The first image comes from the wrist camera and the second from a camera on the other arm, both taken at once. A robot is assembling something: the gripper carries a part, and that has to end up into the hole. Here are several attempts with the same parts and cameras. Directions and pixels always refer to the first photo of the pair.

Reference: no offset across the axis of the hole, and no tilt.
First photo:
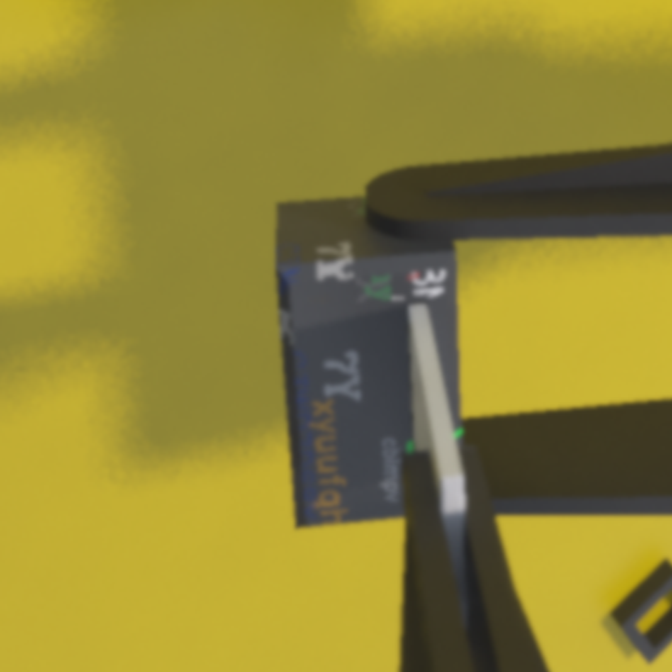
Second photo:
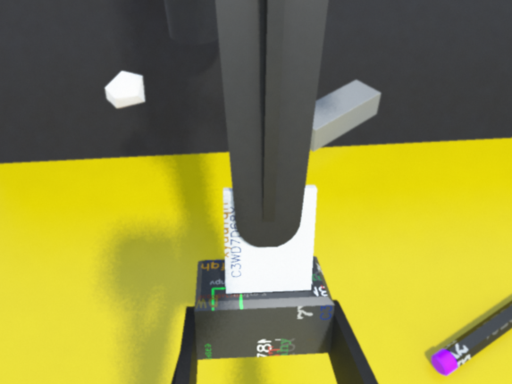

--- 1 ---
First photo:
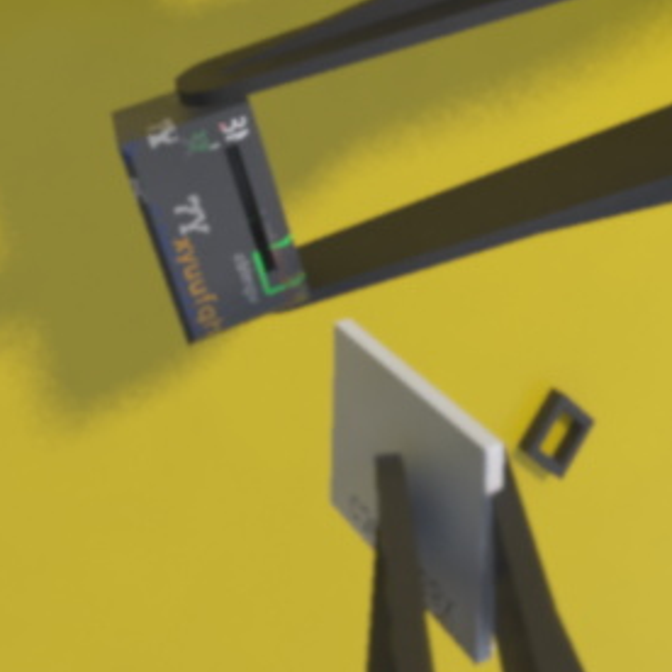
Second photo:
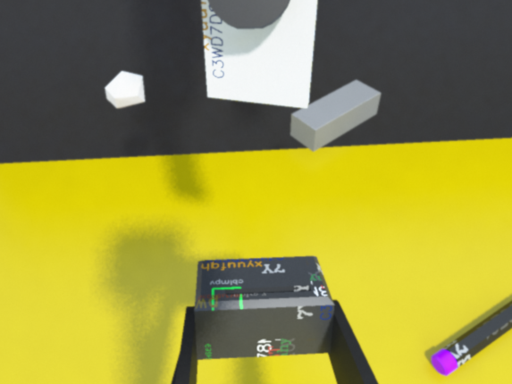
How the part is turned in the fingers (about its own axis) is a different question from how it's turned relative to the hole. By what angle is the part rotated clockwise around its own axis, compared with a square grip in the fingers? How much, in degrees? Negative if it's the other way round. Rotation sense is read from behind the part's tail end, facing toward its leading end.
5
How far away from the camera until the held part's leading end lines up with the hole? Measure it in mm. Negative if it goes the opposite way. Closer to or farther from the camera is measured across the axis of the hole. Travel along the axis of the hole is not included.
-3.4
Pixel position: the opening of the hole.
[251, 209]
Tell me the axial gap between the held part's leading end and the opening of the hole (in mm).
55.4 mm
